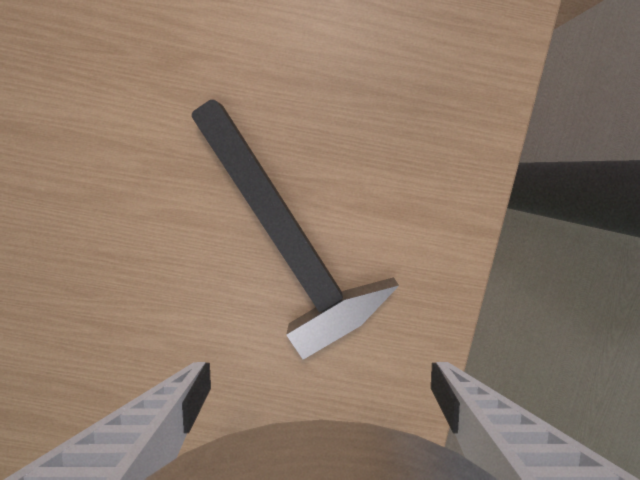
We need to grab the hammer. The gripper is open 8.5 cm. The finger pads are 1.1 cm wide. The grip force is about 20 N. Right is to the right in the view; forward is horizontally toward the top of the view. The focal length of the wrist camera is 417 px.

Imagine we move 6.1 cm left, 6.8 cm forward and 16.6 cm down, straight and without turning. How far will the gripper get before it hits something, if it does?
All the way

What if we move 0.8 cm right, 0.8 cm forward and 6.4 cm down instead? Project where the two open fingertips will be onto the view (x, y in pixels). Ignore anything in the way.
(255, 303) and (414, 302)

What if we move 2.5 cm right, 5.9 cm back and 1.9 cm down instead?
(282, 473) and (469, 473)

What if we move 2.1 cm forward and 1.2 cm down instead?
(216, 311) and (425, 311)

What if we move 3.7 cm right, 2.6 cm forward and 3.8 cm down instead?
(309, 282) and (492, 282)

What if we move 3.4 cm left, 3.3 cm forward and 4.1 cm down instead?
(158, 267) and (339, 267)

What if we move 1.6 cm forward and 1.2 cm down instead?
(216, 325) and (424, 325)
